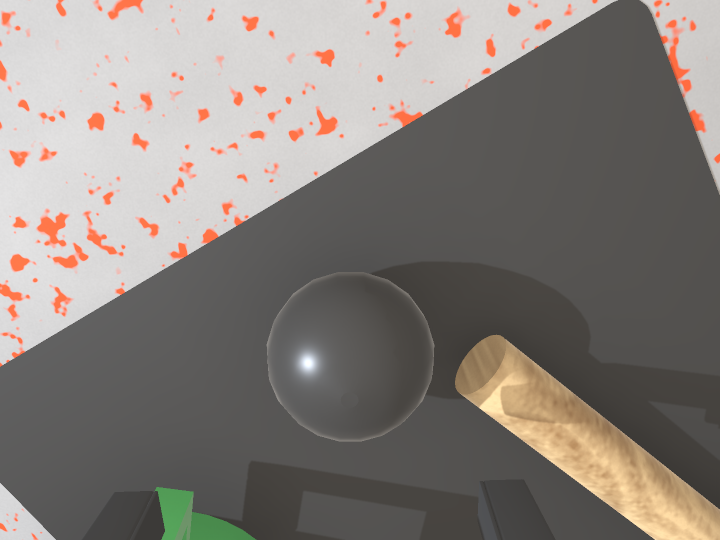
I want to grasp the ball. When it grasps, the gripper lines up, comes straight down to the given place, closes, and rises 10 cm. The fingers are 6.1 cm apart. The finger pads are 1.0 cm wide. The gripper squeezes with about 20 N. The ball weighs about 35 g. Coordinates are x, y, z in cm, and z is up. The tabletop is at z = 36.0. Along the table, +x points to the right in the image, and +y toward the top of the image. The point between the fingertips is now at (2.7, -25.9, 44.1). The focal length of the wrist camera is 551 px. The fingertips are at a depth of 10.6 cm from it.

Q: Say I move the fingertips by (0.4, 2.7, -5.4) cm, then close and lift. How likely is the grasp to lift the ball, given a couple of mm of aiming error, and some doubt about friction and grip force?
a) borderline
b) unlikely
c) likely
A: b
